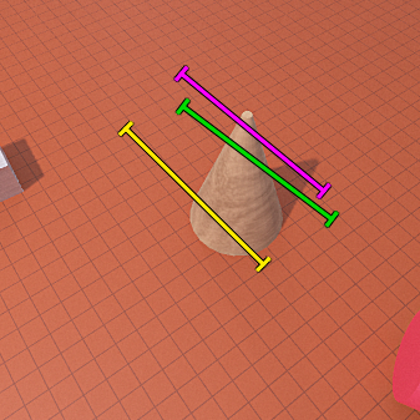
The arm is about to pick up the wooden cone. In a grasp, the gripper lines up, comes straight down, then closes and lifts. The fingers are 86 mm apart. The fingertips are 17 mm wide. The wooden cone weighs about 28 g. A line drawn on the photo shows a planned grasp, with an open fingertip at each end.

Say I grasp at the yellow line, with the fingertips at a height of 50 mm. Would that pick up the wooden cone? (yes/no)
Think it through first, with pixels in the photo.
Open fingertips: (125, 128) and (263, 264)
Way in: clear.
Between the pads: nothing. They close 14 mm to the side of it.
Answer: no
